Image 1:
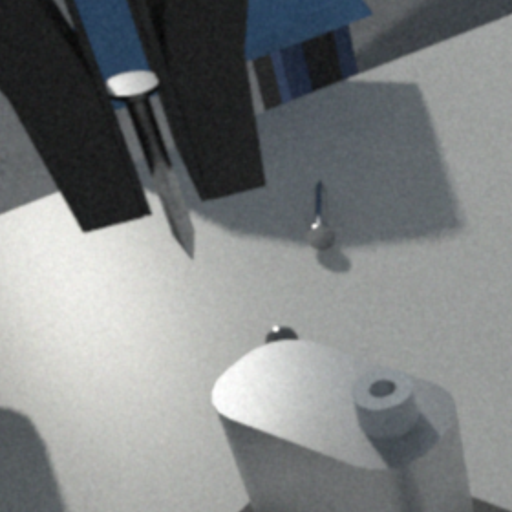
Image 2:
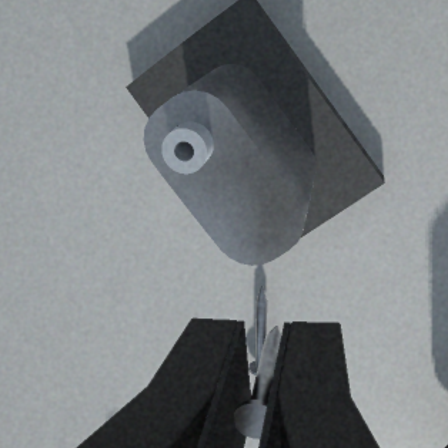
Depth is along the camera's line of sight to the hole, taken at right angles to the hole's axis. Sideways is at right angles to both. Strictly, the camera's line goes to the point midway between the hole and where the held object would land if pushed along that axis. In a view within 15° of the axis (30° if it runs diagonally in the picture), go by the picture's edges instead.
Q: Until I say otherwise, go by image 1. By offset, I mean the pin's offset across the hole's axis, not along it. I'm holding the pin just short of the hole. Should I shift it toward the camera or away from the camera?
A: I should shift it toward the camera.
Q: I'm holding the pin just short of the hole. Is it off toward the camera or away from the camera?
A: It's off away from the camera.
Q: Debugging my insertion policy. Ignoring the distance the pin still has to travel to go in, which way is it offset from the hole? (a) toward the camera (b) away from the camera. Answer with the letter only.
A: b
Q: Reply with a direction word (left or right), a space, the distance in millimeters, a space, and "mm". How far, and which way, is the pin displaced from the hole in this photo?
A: left 22.0 mm
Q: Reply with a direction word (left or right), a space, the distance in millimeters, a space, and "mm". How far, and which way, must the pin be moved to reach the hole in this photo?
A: right 22.0 mm
